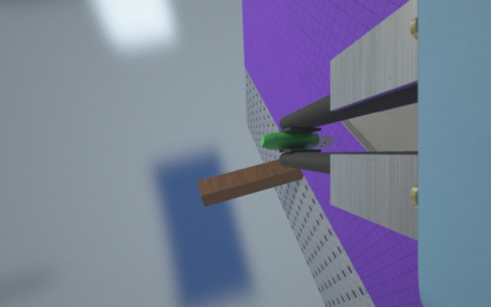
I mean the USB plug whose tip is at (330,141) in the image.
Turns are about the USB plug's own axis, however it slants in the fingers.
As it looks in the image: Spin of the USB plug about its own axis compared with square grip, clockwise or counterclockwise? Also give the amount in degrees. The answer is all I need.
counterclockwise, 19°
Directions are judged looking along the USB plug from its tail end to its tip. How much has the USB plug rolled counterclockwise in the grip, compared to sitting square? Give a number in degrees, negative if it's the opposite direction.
19
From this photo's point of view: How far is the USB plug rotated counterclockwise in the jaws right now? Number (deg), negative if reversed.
19
